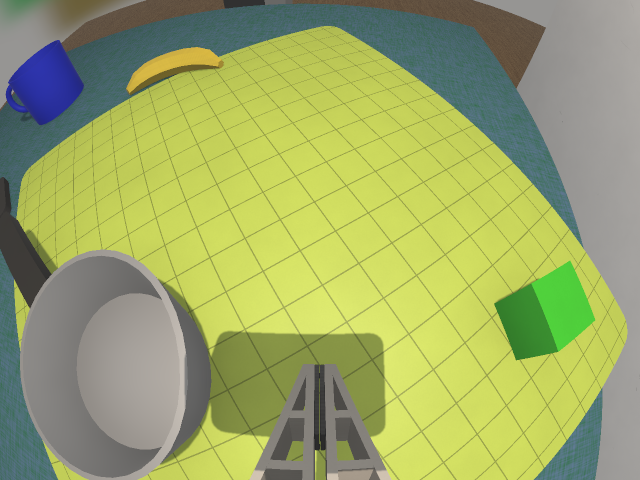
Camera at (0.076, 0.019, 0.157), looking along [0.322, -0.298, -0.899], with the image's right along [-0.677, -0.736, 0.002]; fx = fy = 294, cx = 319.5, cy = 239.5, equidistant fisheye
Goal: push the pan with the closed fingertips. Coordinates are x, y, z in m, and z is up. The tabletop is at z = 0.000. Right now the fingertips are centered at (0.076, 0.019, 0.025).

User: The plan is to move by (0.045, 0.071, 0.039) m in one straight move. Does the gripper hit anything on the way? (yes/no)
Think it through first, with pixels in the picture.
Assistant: Path of the gripper's tip: (319, 375) to (97, 389)
Height above the table: 0.025 m to 0.063 m
After 0.049 m, a finger hits the pan at (184, 407).
Answer: yes

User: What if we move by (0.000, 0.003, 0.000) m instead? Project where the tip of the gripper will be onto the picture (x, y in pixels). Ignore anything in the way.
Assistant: (313, 380)
